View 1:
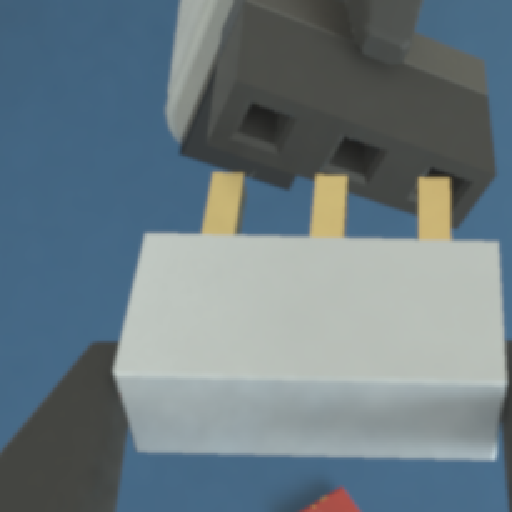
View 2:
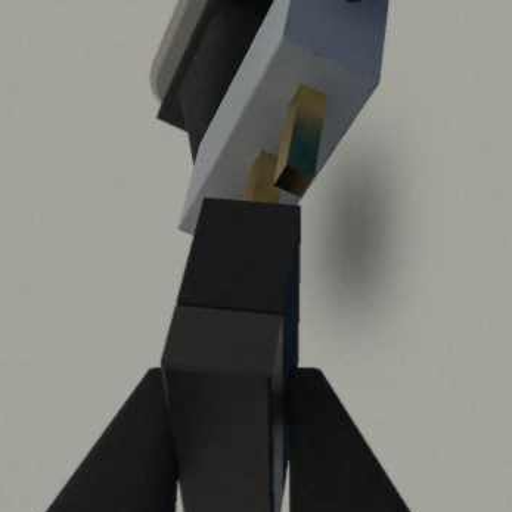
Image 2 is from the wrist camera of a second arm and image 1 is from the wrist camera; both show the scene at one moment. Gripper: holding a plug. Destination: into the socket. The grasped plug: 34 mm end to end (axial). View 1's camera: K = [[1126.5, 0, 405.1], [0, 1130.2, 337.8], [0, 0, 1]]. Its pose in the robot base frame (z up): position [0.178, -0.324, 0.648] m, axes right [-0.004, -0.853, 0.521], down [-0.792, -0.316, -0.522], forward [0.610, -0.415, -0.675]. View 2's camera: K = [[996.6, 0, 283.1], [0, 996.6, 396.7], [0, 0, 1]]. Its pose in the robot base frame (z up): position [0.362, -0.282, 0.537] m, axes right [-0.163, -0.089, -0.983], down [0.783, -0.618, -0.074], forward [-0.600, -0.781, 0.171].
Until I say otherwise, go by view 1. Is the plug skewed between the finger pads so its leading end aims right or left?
right
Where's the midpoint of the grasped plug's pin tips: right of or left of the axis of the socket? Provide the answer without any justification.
left
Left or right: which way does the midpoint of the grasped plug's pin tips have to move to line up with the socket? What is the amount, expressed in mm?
right, 2.6 mm
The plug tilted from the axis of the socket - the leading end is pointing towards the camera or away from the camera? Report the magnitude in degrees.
away, 1°
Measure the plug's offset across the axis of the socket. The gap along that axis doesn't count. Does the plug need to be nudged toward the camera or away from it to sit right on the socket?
Away from it
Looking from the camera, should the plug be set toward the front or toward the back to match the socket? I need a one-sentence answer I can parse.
It should be set toward the back.
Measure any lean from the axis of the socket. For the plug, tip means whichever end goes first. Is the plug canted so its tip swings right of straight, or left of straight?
Right
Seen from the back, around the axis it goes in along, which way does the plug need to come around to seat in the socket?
Clockwise
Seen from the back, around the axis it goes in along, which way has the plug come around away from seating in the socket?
Counterclockwise
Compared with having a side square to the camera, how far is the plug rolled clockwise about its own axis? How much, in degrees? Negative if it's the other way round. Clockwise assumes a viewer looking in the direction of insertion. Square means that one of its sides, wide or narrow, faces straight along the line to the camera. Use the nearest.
-5
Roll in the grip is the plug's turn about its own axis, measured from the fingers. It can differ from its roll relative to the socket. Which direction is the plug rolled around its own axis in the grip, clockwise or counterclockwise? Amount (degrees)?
0°
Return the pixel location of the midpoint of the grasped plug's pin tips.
(331, 187)
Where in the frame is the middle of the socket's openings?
(354, 160)
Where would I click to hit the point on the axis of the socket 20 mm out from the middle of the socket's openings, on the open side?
(353, 279)
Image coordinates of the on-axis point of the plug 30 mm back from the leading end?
(315, 388)
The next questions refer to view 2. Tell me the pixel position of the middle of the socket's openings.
(255, 310)
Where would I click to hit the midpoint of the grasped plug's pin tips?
(252, 244)
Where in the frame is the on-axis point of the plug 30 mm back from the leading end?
(283, 91)
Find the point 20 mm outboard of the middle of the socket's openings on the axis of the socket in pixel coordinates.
(277, 201)
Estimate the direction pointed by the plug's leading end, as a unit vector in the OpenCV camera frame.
[-0.13, 0.81, -0.57]
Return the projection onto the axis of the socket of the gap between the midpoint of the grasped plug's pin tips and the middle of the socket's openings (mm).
7.8 mm
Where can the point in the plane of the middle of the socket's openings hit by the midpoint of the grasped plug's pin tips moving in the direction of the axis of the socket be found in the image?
(243, 289)
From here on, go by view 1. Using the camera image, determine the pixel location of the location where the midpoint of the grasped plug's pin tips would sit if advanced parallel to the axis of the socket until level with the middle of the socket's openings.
(333, 143)
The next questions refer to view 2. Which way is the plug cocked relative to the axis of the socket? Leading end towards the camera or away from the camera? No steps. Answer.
away
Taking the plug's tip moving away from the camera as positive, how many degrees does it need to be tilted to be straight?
-2°
